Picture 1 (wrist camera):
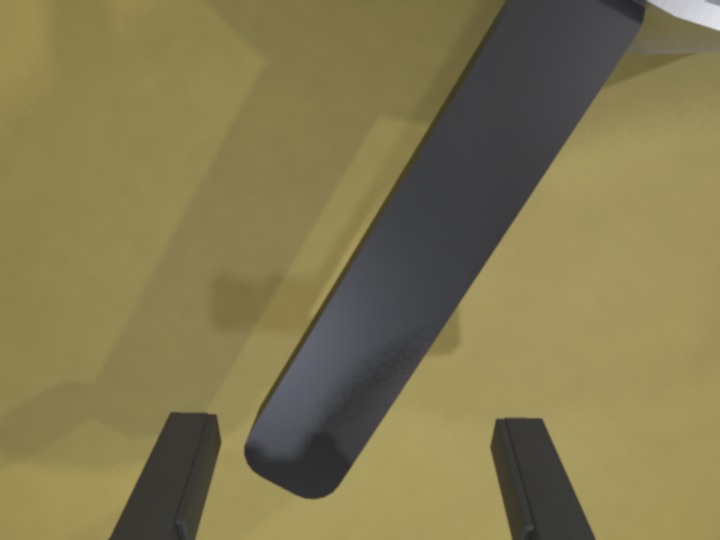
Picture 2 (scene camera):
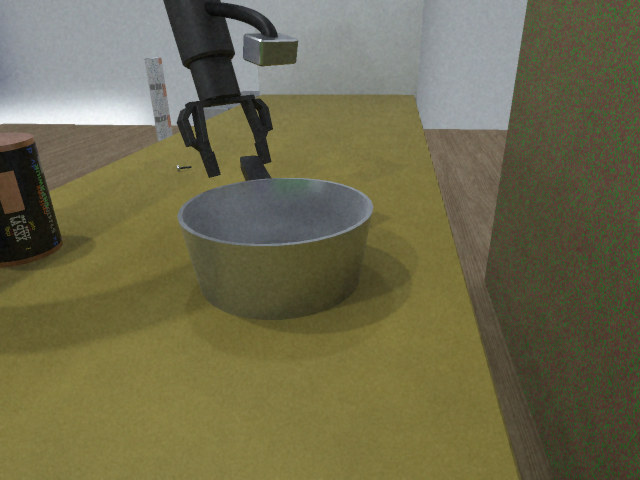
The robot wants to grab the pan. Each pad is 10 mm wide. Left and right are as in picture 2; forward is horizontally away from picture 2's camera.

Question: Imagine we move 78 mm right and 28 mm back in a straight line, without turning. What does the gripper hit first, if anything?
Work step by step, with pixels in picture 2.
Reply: Path of the gripper's tip: (241, 169) to (306, 175)
Height above the table: 49 mm to 49 mm
After 31 mm, a finger hits the pan at (245, 176).
Answer: The pan
